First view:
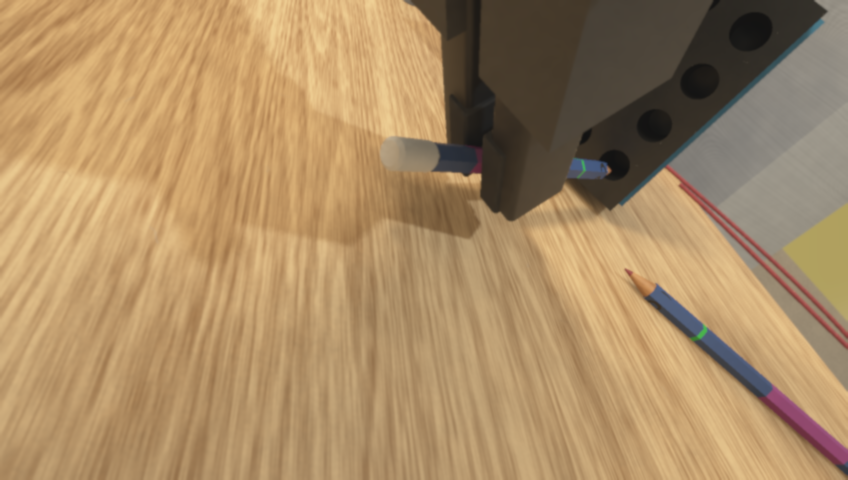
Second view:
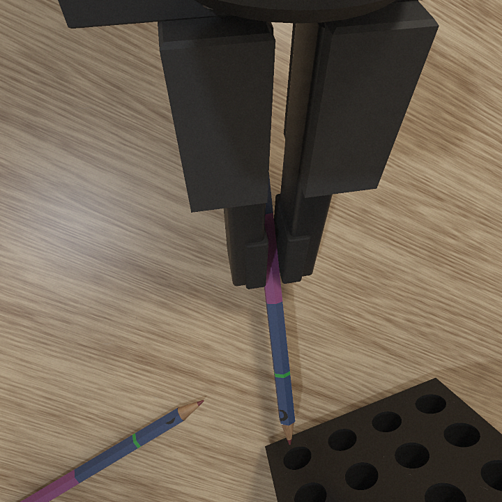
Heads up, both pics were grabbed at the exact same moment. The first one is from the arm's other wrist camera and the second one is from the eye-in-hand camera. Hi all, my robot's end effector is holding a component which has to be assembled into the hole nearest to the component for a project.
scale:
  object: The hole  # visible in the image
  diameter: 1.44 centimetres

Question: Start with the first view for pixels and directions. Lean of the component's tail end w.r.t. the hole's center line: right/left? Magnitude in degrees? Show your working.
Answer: Leading end at [610, 170]
50 mm back along its center line: [563, 167]
If it were straight, that would be at [582, 189]
The difference has a component of 22.2 px left
At about 2.7 px/mm, that's 22.2 / 2.7 = 8.2 mm
Its tail end leans asin(8.2 / 50) = 9° that way, so its leading end points right
Answer: Left, 9 degrees
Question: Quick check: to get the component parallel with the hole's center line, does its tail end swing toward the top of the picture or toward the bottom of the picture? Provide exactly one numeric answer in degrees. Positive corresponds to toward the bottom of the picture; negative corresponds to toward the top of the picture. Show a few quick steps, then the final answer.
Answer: Leading end at [610, 170]
50 mm back along its center line: [563, 167]
If it were straight, that would be at [582, 189]
The difference has a component of 20.0 px toward the top of the picture
At about 2.67 px/mm, that's 20.0 / 2.67 = 7.5 mm
Its tail end leans asin(7.5 / 50) = 9° that way, so its leading end points toward the bottom of the picture
Answer: 9
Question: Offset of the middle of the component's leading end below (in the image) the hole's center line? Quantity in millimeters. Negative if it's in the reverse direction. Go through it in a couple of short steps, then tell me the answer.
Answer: Leading end at [610, 170], hole at [613, 165]
Gap along the axis ≈ 7.7 mm
Pushed straight in, it lands at [613, 168]
Its miss has a component of 3.3 px toward the bottom of the picture
Scale that way ≈ 2.17 px/mm
Offset = 3.3 / 2.17 = 1.5 mm
Answer: 1.5
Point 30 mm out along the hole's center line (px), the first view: [599, 174]
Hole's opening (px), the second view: [297, 457]
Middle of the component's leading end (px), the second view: [289, 444]
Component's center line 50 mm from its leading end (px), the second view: [279, 350]
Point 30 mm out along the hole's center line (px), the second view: [277, 406]
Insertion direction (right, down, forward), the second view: [0.33, 0.92, 0.21]
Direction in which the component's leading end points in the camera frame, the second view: [0.12, 0.97, 0.21]
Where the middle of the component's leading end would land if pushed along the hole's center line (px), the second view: [294, 457]
